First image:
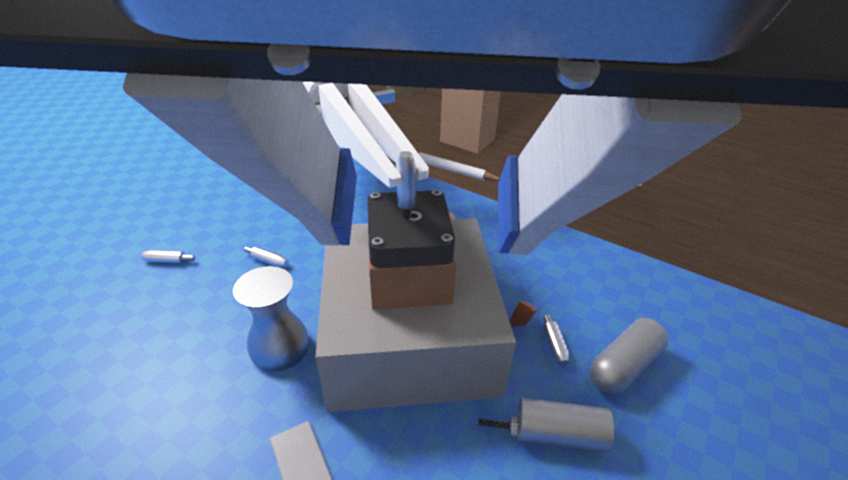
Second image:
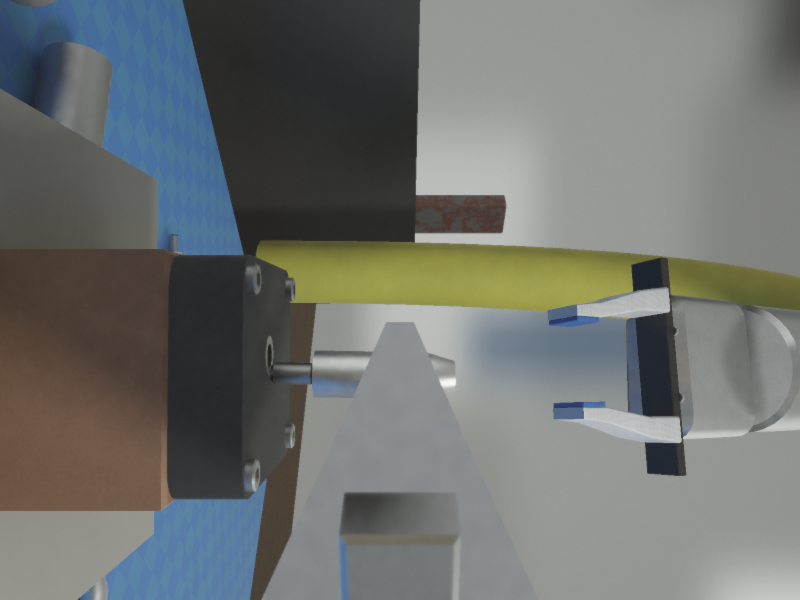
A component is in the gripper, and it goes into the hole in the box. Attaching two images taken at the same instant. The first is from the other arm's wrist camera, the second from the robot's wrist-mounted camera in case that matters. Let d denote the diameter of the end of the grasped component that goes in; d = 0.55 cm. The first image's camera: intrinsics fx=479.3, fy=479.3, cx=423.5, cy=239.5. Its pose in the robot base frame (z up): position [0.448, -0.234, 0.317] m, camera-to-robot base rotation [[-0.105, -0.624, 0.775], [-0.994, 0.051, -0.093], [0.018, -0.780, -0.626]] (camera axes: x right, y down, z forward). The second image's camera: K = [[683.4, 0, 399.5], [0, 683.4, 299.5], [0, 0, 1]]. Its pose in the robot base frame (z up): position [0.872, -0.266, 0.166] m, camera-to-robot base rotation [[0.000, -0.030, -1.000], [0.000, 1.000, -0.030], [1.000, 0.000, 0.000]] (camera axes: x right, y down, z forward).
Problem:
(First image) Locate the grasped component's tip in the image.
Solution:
(407, 217)
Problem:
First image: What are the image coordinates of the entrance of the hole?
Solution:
(413, 215)
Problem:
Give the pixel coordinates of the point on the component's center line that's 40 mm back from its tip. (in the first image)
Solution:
(406, 163)
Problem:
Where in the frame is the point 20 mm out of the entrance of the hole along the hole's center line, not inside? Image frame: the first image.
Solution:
(414, 190)
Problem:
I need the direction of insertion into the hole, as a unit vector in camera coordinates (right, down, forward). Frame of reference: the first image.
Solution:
[-0.02, 0.78, 0.63]
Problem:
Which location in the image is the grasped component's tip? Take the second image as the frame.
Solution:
(271, 373)
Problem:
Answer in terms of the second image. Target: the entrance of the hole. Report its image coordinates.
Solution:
(269, 355)
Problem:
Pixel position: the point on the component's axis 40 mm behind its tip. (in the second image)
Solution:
(428, 375)
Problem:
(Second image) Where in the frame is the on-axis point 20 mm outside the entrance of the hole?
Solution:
(348, 355)
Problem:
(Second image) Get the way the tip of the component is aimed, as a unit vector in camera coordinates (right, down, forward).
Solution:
[-1.00, -0.02, -0.01]
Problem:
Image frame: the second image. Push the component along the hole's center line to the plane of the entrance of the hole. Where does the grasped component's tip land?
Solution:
(270, 373)
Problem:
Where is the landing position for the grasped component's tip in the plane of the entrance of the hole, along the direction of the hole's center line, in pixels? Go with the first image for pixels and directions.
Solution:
(407, 217)
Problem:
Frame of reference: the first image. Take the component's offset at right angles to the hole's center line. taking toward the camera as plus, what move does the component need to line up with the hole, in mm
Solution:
-2 mm
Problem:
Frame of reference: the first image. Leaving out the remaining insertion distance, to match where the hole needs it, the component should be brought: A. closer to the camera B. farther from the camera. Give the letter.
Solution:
B
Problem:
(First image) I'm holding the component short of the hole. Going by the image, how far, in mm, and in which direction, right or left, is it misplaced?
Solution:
4 mm, left
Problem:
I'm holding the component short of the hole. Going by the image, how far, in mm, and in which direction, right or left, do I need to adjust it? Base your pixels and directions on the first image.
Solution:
4 mm, right
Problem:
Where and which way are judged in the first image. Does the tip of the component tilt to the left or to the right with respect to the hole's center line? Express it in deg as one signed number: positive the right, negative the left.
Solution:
+1
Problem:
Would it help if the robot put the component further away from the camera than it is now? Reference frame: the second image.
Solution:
No
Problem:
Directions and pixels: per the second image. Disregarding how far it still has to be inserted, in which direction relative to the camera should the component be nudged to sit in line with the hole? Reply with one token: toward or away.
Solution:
toward
